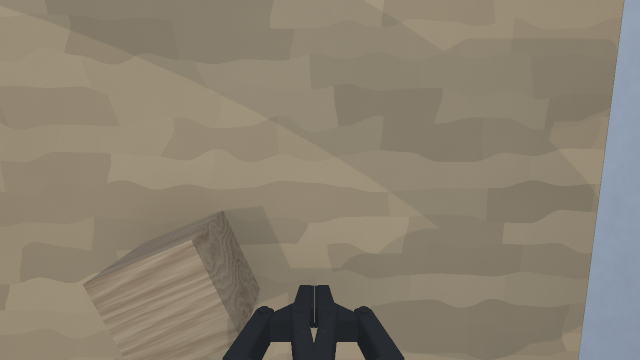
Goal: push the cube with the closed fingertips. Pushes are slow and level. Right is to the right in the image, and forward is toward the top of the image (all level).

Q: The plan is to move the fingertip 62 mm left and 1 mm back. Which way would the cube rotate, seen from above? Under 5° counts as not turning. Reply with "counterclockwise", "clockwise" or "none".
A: clockwise

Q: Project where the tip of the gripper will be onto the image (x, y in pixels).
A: (191, 297)

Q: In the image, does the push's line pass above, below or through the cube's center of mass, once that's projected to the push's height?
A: Below it
